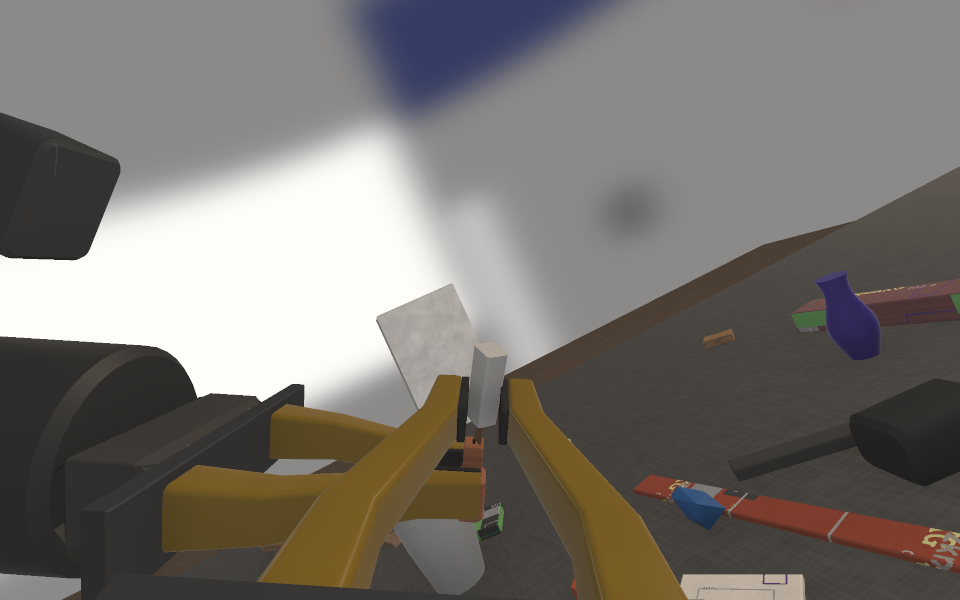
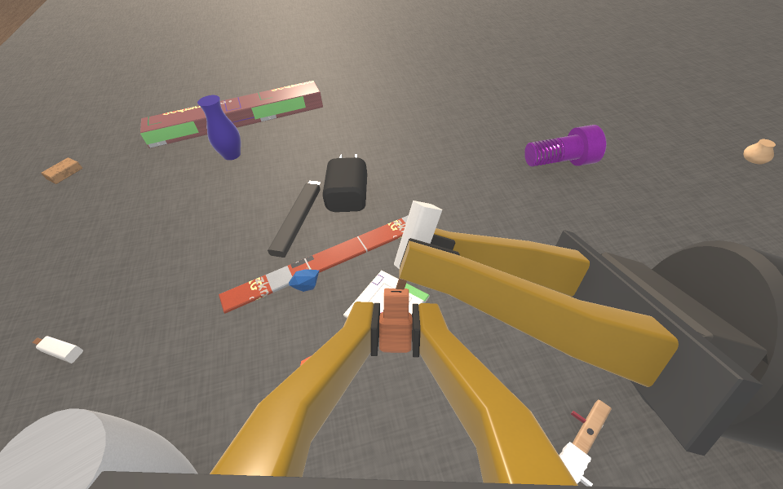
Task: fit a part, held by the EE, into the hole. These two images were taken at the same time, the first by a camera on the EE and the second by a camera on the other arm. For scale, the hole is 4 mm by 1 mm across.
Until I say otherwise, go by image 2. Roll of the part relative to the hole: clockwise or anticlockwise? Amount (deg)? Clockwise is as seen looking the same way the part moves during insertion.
32 degrees anticlockwise
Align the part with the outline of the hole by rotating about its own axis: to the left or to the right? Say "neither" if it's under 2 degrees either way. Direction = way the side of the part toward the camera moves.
left
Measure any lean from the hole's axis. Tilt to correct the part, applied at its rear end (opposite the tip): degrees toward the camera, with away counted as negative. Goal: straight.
4°
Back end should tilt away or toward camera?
toward
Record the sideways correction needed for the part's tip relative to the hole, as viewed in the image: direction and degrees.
Right, 16°
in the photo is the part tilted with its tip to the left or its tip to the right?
left
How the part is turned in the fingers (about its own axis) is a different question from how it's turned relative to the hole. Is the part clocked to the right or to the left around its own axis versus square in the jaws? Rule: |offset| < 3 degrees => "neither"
right
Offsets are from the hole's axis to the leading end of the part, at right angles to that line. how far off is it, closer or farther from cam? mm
farther, 1.0 mm
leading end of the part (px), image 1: [477, 441]
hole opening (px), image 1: [474, 441]
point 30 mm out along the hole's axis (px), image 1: [480, 347]
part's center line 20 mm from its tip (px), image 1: [485, 385]
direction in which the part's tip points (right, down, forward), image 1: [-0.12, 0.93, 0.35]
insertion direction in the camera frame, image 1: [-0.07, 0.99, 0.08]
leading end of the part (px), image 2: [399, 289]
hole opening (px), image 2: [396, 291]
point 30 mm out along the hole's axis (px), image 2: [398, 210]
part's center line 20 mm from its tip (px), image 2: [416, 237]
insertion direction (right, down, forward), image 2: [-0.01, 0.94, 0.35]
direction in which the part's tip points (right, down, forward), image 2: [-0.29, 0.91, 0.28]
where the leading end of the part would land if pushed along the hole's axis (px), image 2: [399, 290]
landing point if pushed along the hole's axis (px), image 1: [477, 443]
